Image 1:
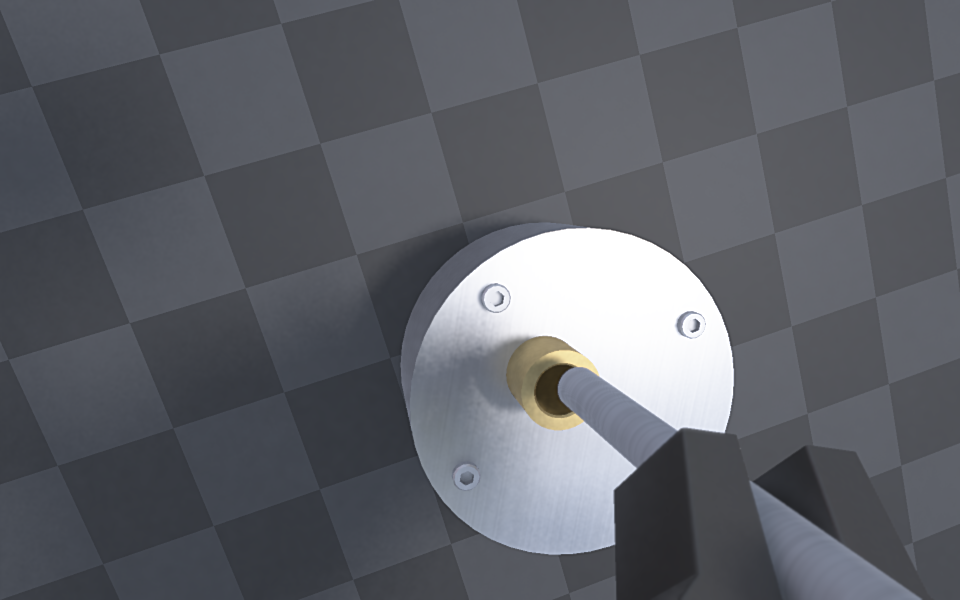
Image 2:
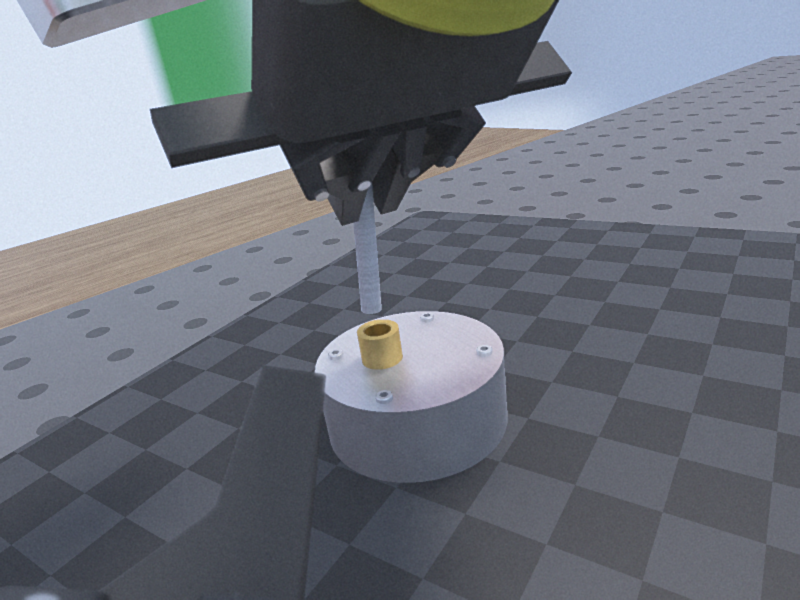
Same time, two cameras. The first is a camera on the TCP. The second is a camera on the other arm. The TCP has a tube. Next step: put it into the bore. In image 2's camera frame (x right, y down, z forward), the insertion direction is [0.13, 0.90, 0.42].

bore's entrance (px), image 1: [561, 390]
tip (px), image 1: [577, 387]
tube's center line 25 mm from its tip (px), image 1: [640, 436]
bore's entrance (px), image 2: [377, 329]
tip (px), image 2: [371, 309]
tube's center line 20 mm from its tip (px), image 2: [367, 263]
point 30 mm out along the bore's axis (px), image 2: [366, 261]
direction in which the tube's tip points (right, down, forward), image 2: [0.06, 0.91, 0.40]
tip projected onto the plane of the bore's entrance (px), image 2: [374, 326]
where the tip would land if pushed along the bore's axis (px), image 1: [565, 376]
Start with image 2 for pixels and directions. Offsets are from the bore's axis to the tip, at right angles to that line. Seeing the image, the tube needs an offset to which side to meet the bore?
The right
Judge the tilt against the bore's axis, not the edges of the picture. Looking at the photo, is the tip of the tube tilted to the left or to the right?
To the left.
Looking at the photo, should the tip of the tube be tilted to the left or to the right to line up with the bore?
To the right.
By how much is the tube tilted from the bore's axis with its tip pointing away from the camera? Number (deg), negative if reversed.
-1
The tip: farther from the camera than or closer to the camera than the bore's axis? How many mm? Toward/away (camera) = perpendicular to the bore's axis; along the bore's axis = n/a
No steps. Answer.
3 mm farther
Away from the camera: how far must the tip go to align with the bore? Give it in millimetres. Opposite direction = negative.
-3
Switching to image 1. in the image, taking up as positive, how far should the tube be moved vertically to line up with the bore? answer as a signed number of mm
-3 mm
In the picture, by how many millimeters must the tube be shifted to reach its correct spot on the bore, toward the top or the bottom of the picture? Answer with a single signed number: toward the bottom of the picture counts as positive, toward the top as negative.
+3 mm
